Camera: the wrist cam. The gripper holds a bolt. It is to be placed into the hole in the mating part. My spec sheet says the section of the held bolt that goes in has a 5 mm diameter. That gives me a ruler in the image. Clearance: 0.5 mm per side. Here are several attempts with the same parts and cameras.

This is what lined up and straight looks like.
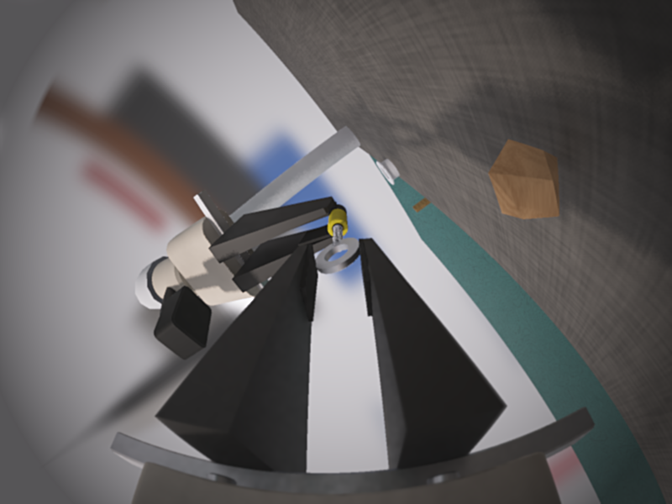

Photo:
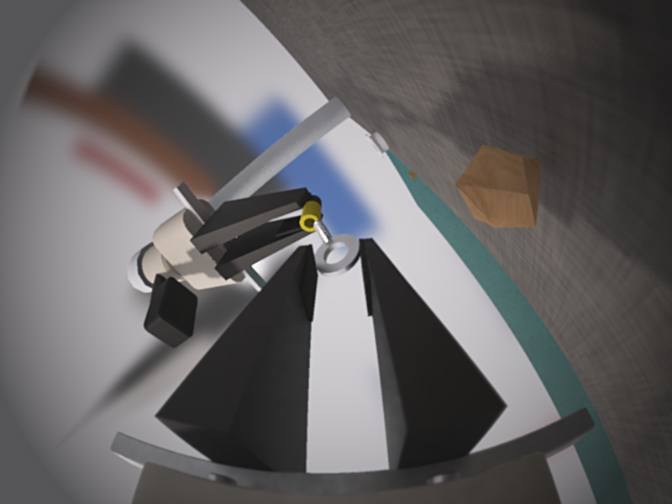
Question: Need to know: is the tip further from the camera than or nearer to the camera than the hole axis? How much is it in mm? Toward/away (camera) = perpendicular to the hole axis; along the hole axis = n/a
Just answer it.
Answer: 2 mm nearer

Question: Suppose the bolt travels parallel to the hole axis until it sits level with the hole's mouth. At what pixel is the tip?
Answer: (318, 221)

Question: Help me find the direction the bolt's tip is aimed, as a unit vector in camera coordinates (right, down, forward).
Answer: [-0.34, -0.55, 0.76]

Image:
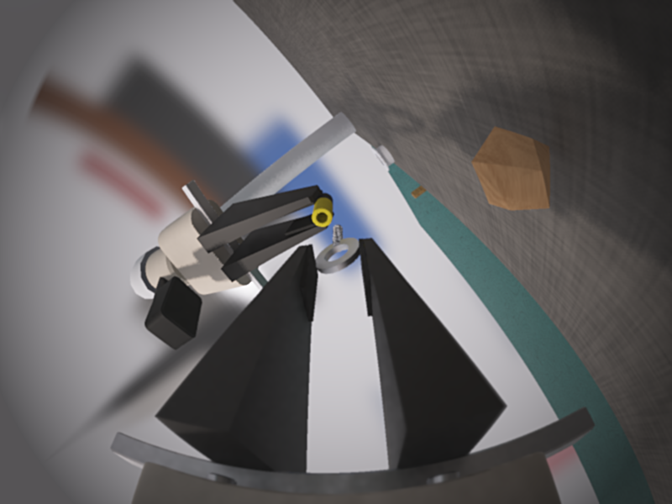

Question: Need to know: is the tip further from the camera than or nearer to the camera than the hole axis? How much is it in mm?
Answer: 5 mm further

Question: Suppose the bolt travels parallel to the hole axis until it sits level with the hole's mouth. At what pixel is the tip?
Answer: (337, 227)

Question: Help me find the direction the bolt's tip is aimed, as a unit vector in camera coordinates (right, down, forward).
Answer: [0.01, -0.48, 0.88]

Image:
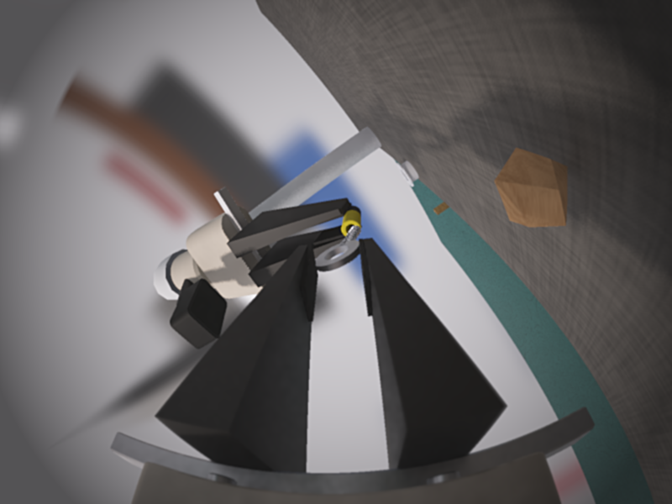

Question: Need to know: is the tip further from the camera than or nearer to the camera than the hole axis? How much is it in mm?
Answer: 3 mm nearer

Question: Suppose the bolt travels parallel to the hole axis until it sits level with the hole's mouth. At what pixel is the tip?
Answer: (357, 225)

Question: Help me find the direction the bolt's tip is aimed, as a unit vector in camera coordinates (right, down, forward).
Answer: [0.35, -0.47, 0.81]

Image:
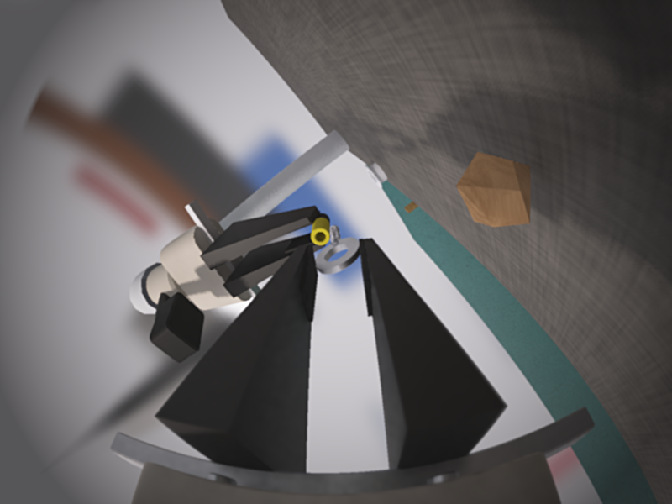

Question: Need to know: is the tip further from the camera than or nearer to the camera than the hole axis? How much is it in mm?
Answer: 7 mm nearer

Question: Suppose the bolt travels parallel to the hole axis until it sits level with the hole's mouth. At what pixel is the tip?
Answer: (334, 225)

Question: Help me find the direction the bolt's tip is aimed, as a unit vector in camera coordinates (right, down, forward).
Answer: [-0.06, -0.47, 0.88]
